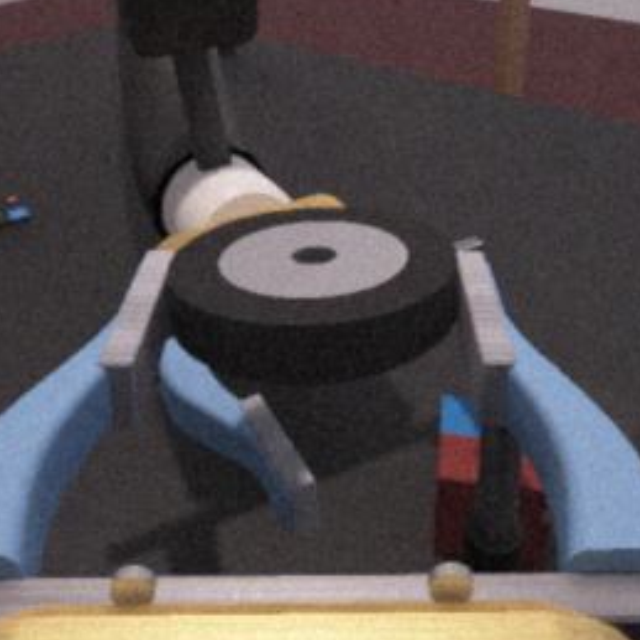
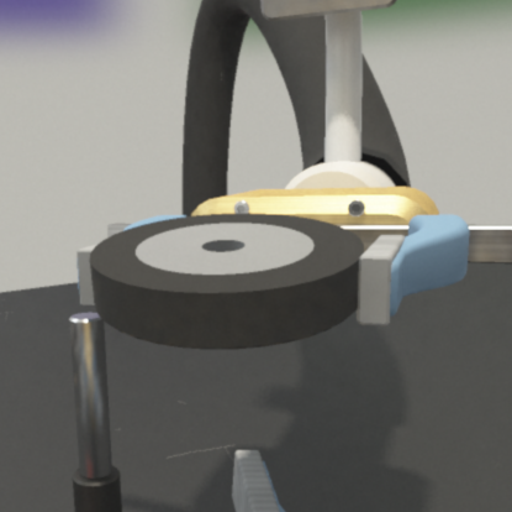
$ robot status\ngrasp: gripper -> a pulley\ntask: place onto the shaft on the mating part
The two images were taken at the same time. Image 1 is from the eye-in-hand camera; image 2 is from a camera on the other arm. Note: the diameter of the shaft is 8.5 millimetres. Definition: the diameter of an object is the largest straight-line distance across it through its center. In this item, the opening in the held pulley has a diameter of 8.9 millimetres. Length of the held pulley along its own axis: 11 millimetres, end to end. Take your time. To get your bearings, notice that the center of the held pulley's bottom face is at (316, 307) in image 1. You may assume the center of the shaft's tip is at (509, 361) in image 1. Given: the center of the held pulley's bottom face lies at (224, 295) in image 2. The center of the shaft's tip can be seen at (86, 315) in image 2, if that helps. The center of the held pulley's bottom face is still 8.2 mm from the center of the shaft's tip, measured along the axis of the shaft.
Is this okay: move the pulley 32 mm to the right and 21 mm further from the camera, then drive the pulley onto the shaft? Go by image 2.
No. That move goes the wrong way. Swing the pulley's rear end 8.9° further from the camera, pivoting on its leading end. Shift the pulley 32 mm to the left and 21 mm further from the camera. Then guide it straight on.
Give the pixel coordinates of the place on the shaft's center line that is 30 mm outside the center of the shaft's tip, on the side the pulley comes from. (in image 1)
(522, 223)
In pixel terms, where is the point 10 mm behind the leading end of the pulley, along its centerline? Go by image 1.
(314, 259)
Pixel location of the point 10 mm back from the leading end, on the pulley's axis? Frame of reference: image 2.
(223, 249)
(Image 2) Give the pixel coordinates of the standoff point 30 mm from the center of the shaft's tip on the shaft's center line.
(78, 192)
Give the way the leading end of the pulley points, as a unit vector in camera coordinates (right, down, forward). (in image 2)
[0.07, 0.93, 0.37]
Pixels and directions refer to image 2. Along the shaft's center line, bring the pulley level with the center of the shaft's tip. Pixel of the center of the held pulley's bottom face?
(225, 332)
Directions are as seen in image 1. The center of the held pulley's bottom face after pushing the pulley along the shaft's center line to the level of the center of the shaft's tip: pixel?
(316, 342)
